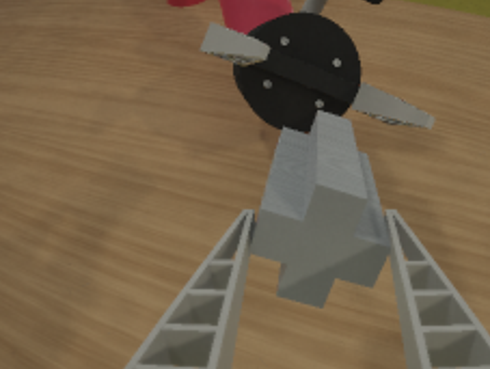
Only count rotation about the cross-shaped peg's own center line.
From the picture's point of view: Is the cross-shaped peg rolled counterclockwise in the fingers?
No
